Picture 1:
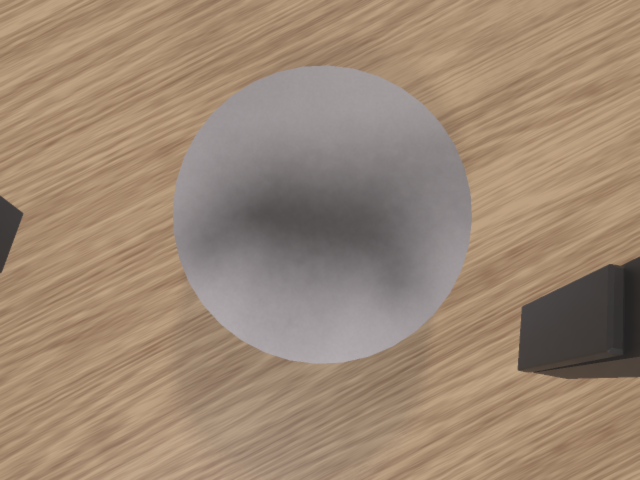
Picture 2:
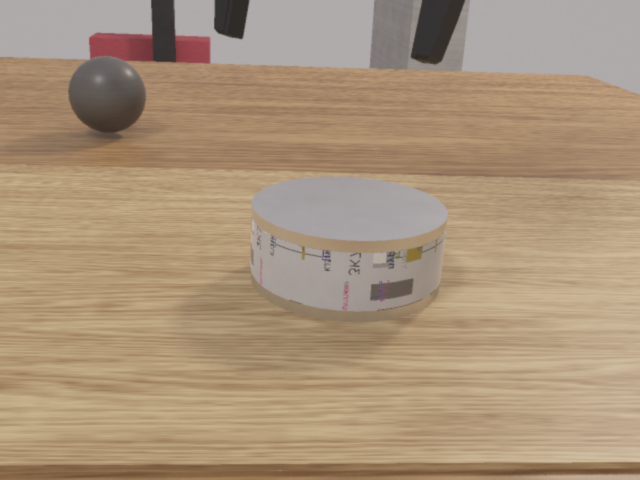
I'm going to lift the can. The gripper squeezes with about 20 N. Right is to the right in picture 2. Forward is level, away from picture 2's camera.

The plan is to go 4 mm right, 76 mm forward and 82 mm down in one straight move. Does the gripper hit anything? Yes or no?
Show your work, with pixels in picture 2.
Path of the gripper's tip: (318, 47) to (319, 191)
Height above the table: 102 mm to 21 mm
After 91 mm, a finger hits the can at (398, 188).
Answer: Yes
